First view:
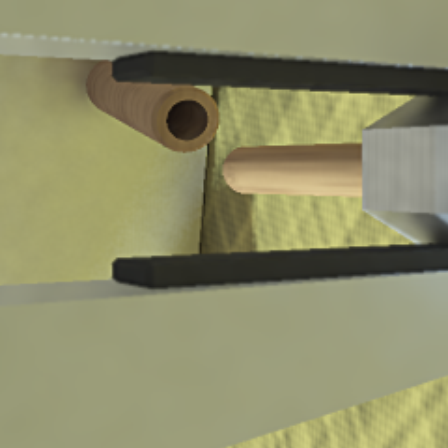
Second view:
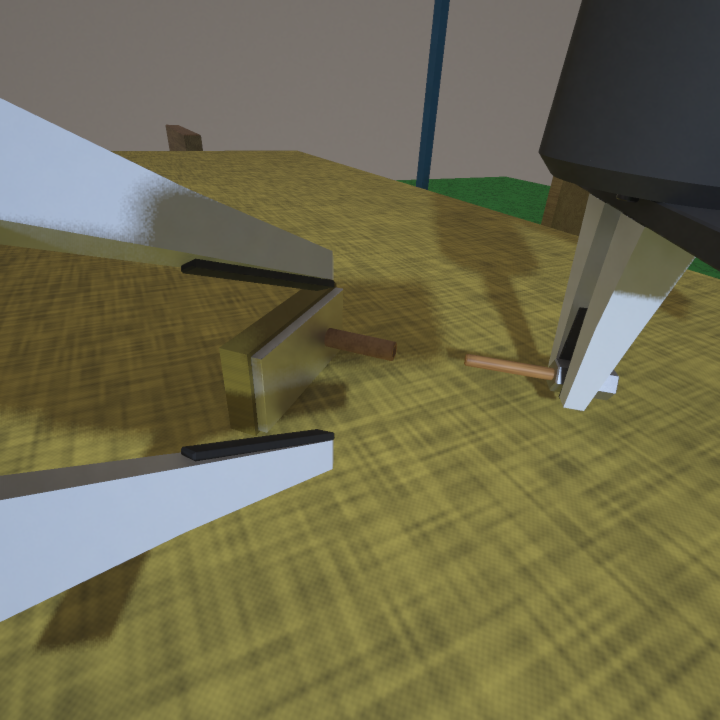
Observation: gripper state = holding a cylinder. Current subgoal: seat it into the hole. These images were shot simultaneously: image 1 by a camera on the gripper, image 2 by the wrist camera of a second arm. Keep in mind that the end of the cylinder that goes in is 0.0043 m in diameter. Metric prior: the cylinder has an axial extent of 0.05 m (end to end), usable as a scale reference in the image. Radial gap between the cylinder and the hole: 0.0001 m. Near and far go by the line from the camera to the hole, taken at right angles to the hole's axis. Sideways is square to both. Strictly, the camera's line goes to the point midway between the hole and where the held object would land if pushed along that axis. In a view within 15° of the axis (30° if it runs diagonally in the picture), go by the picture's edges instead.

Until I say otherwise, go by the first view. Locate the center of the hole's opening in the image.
[187, 120]
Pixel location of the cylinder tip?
[243, 169]
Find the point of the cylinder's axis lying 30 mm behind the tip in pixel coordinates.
[418, 169]
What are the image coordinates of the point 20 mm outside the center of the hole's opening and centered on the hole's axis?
[255, 153]
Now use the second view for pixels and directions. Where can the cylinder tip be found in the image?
[465, 359]
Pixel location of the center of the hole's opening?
[394, 351]
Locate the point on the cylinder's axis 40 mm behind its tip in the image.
[582, 379]
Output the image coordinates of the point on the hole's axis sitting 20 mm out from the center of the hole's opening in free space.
[447, 363]
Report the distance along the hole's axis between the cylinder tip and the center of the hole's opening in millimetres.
26.0 mm
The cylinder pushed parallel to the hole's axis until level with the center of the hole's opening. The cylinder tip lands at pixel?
[394, 344]
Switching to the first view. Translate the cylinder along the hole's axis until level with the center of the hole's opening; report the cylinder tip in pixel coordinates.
[156, 123]
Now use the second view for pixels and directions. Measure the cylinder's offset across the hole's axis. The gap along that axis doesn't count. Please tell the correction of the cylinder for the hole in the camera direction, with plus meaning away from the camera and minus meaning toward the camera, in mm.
+2.1 mm
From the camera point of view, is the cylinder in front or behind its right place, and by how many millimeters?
In front, 2.1 mm
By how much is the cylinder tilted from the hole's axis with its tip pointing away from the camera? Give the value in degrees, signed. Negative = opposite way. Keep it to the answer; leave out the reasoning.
-11
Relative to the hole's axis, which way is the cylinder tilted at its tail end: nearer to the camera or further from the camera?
further
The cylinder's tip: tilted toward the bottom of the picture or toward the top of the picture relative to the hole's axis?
down
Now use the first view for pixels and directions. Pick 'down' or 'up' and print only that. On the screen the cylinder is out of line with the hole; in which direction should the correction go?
up
